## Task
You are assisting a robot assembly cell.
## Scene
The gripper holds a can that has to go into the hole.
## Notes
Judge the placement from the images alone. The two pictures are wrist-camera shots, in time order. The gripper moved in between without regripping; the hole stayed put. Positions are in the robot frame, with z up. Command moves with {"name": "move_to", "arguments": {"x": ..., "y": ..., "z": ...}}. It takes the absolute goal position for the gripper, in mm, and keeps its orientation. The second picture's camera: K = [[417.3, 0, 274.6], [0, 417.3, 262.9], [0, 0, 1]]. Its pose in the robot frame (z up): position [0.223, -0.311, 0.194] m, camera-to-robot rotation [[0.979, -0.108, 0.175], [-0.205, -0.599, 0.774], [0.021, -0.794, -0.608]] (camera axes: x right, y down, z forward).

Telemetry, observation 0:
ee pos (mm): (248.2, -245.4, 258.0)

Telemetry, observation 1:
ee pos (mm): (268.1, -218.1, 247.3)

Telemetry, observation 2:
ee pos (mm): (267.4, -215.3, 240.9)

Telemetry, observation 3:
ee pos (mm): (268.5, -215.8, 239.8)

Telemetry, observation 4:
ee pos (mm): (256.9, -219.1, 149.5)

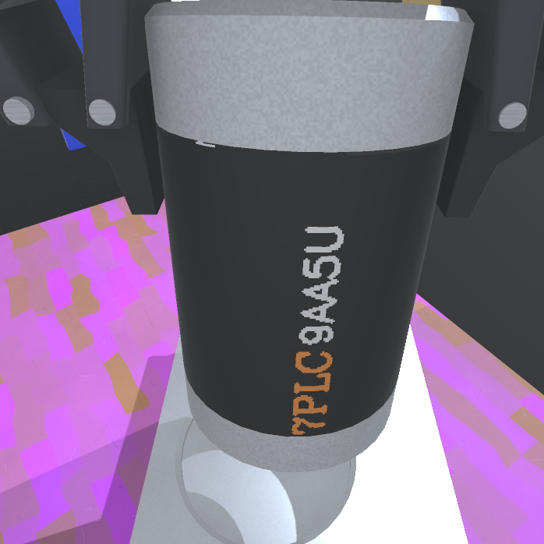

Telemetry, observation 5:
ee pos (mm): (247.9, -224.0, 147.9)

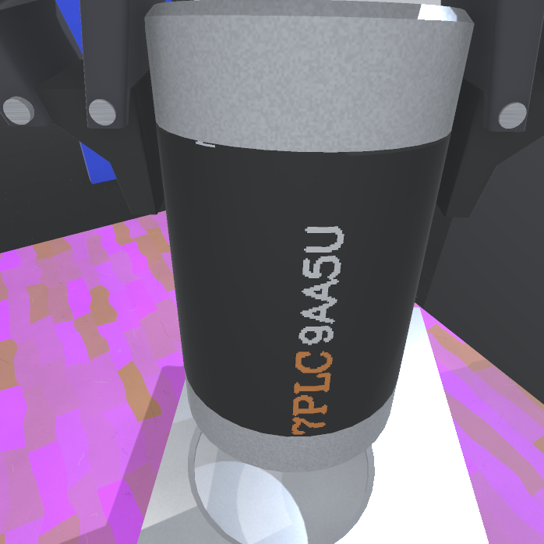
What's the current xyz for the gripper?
(247.9, -224.0, 147.9)
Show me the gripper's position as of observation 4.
(256.9, -219.1, 149.5)
